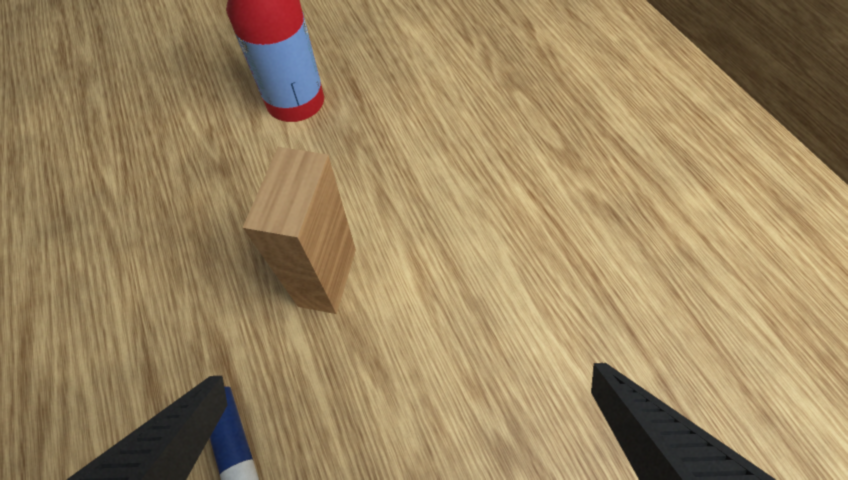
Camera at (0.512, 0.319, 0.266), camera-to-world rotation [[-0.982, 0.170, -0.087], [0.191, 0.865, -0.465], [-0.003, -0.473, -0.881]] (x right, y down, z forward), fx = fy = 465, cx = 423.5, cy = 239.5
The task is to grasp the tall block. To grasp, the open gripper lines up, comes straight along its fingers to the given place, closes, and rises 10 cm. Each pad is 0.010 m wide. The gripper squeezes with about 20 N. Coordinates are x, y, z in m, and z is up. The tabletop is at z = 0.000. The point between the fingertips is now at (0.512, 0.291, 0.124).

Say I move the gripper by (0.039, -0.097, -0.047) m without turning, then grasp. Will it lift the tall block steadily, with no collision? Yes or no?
Yes

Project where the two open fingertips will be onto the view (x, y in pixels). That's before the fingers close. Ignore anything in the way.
(181, 217) and (411, 210)
